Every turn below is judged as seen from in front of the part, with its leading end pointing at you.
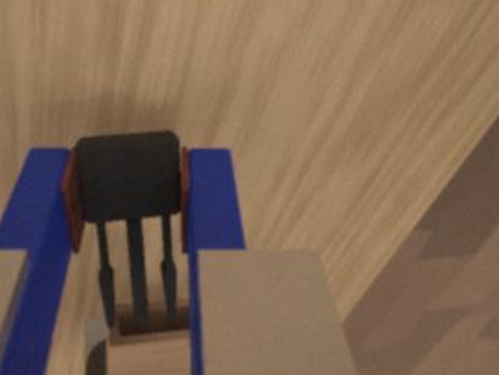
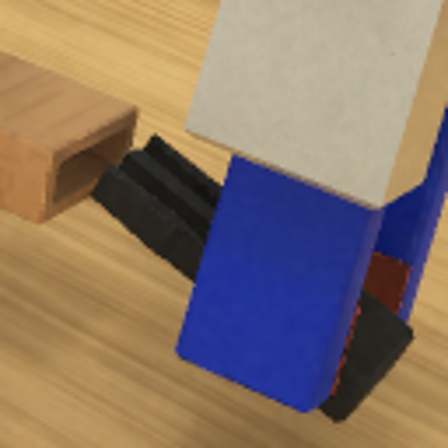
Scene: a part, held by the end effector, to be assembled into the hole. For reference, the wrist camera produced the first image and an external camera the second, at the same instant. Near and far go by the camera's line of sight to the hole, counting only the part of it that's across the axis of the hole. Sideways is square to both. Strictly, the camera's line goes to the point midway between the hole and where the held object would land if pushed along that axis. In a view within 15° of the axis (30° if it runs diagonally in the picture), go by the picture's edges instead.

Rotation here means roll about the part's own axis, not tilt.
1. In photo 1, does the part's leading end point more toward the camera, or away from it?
away
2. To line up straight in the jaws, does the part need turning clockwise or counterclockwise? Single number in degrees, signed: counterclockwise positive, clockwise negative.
8
